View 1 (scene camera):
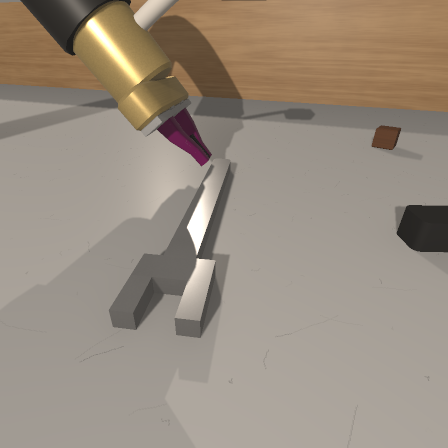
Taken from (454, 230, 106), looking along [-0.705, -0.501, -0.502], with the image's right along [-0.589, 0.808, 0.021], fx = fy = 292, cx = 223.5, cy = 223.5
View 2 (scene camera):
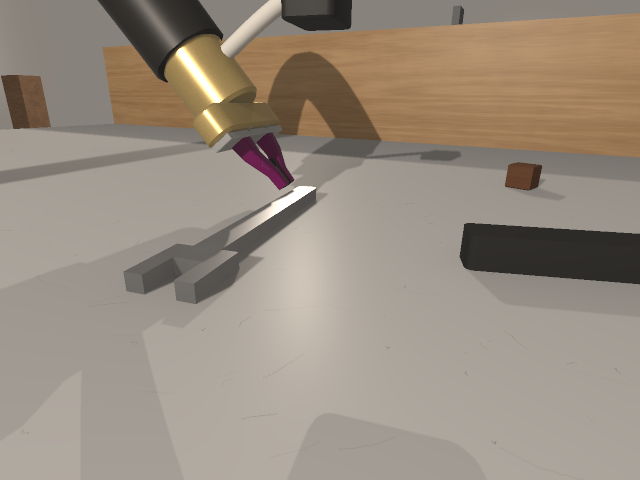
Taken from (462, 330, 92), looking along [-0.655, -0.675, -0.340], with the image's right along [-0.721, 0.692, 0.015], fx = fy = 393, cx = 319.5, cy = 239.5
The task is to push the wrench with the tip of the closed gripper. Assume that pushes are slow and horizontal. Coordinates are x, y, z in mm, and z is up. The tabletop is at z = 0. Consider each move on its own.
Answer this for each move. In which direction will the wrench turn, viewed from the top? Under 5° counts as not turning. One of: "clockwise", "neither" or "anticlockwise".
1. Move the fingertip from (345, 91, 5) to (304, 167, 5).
anticlockwise
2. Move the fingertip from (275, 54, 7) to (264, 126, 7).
clockwise
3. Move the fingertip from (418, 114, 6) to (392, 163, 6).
anticlockwise
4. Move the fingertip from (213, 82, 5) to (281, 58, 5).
anticlockwise
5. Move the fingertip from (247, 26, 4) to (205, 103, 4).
clockwise
